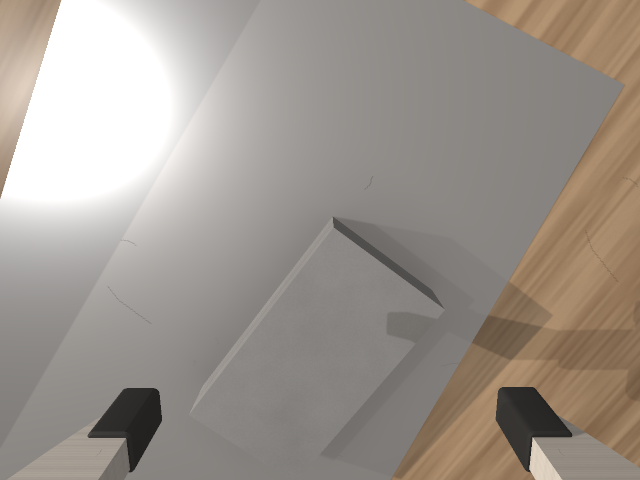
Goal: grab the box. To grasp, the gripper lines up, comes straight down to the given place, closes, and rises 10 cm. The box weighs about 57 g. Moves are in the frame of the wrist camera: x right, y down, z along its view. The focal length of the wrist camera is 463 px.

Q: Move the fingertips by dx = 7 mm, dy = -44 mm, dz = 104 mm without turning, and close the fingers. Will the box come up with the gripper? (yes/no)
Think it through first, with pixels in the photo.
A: Open fingertips: [250, 237] and [428, 235]
Their height above the table: 17 mm
Way in: clear.
The fingers overlap it by 11 mm from their tips.
They meet a corner or a slope.
That's too steep for friction to hold.
Answer: no

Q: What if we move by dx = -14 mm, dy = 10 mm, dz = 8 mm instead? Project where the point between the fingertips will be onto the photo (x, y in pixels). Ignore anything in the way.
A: [275, 428]

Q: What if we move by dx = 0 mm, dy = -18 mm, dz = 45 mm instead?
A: [325, 309]

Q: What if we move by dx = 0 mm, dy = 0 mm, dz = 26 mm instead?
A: [326, 375]

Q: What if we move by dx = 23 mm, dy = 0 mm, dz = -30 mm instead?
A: [448, 459]

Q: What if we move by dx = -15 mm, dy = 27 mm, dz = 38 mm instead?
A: [282, 443]

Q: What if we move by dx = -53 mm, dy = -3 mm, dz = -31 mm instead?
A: [50, 446]
